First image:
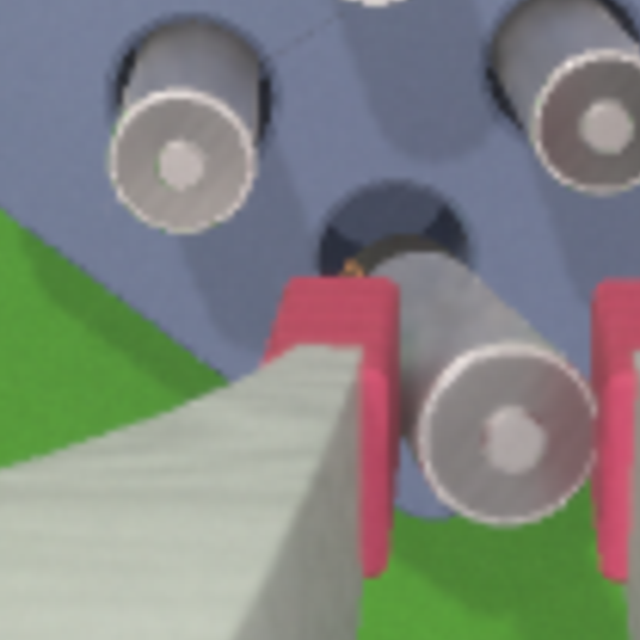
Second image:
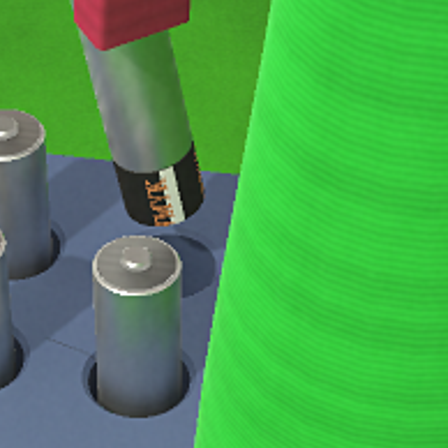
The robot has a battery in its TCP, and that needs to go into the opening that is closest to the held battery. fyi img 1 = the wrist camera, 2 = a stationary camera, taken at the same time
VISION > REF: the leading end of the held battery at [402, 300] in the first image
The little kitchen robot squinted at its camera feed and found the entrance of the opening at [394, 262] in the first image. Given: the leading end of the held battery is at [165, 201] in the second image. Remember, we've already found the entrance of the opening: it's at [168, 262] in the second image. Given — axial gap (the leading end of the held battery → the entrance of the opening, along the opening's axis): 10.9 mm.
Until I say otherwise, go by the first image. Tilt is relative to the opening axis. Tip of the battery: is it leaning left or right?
Left.
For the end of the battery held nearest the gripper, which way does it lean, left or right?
right
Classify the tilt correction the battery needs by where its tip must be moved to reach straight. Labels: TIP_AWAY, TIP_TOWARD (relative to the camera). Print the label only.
TIP_TOWARD
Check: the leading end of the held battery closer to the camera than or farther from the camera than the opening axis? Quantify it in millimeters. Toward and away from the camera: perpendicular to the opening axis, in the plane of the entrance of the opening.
closer, 0.4 mm
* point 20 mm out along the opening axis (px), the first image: [410, 346]
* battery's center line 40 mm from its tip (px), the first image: [497, 419]
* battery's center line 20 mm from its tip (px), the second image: [135, 80]
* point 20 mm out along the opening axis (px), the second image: [167, 145]
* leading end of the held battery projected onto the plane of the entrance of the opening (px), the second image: [165, 263]
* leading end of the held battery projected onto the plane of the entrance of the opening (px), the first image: [394, 257]
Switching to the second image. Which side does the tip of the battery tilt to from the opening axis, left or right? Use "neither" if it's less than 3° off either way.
right
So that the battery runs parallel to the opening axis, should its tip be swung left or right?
left
